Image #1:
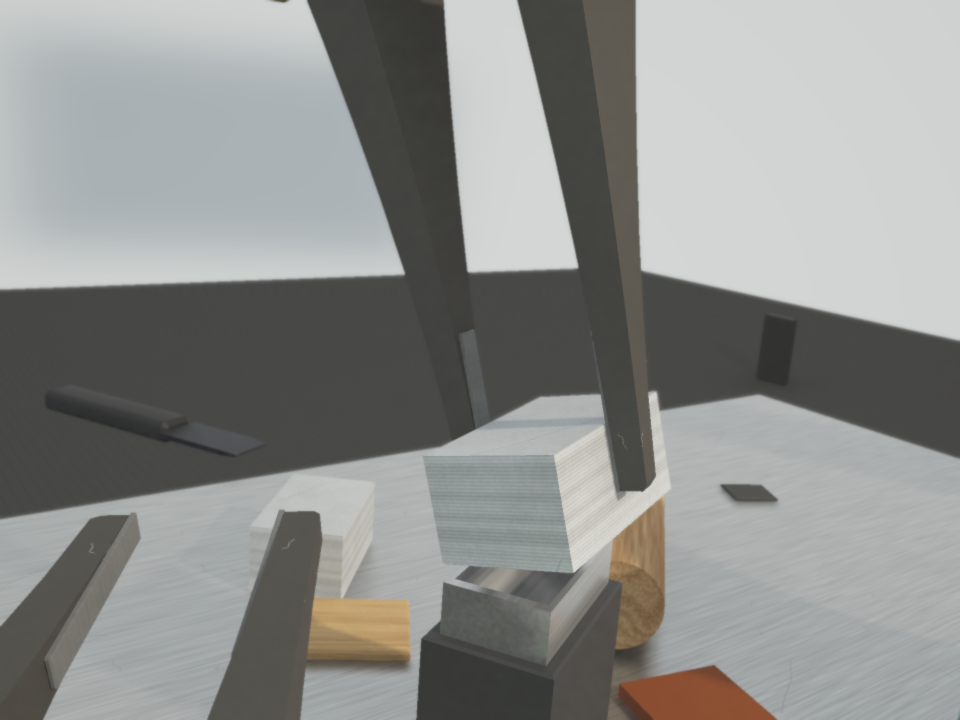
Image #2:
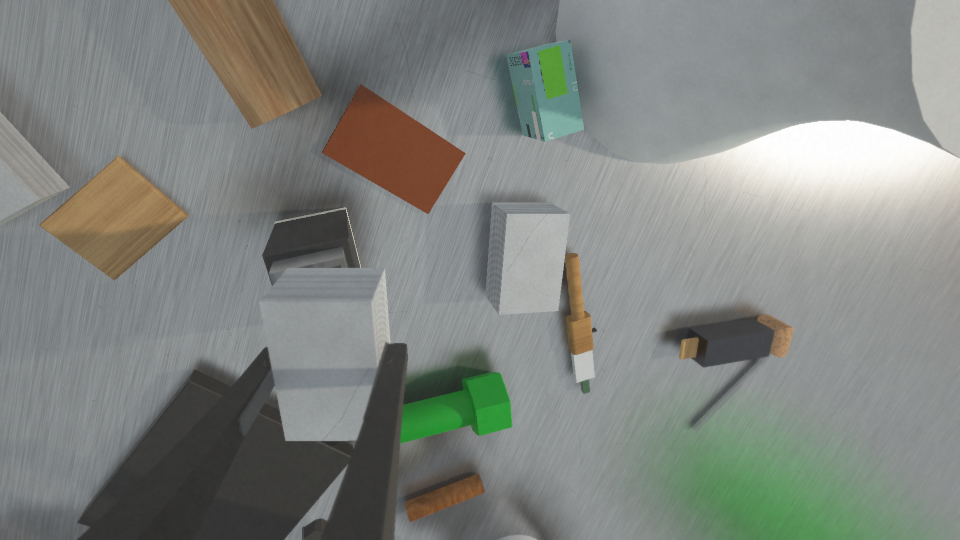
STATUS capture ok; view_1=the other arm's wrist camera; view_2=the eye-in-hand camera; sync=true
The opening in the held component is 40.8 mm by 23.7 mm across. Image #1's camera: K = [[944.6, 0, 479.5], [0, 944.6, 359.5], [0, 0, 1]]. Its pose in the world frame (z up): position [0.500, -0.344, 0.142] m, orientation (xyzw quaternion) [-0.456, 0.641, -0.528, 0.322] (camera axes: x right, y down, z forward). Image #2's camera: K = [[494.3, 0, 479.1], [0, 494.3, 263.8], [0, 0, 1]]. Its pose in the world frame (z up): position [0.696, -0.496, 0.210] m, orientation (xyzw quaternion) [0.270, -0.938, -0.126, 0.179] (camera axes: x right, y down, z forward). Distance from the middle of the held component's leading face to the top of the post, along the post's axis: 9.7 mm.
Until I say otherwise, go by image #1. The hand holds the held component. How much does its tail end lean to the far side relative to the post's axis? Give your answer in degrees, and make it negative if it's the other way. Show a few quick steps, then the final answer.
If it were straight, the held component would be seen about 67° from end-on
It's seen about 71° from end-on
Its tail end leans 71 - 67 = 4° to the far side, so its leading end points to the near side
=> 4
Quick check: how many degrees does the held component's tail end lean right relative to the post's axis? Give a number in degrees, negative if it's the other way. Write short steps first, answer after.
Leading end at (563, 525)
20 mm back along its center line: (547, 430)
If it were straight, that would be at (572, 431)
The difference has a component of 24.9 px left
At about 5.03 px/mm, that's 24.9 / 5.03 = 5.0 mm
Its tail end leans asin(5.0 / 20) = 14° that way, so its leading end points right
=> -14
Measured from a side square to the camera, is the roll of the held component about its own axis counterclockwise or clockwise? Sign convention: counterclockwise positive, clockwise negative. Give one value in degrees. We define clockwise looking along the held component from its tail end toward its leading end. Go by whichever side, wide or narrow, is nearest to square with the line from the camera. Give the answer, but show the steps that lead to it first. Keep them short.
Across its leading end, its midline runs from (504, 522) to (627, 527)
Square to the camera, that would run from (494, 535) to (633, 514)
So it's rolled about 31° clockwise
=> -31
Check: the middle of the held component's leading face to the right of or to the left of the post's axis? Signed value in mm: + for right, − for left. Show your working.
Leading end at (563, 525), post at (533, 558)
Gap along the axis ≈ 9.7 mm
Pushed straight on, it lands at (559, 568)
Its miss has a component of 26.3 px right
Scale that way ≈ 4.82 px/mm
Offset = 26.3 / 4.82 = 5.5 mm
=> 5.5
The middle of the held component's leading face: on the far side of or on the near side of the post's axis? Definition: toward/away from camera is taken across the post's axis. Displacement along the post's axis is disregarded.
near side
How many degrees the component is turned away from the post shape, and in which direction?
8° clockwise
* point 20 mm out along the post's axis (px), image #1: (541, 468)
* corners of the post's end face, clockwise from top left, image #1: (443, 581), (519, 514), (613, 537), (551, 612)
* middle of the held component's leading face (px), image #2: (344, 334)
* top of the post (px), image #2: (322, 320)
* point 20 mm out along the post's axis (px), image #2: (321, 350)
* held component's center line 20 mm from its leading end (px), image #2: (327, 372)
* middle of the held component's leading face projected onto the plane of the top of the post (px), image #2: (343, 320)
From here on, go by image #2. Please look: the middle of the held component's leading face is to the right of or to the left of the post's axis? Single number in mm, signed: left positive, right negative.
-6.6
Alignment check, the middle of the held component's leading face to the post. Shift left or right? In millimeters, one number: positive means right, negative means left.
-6.6
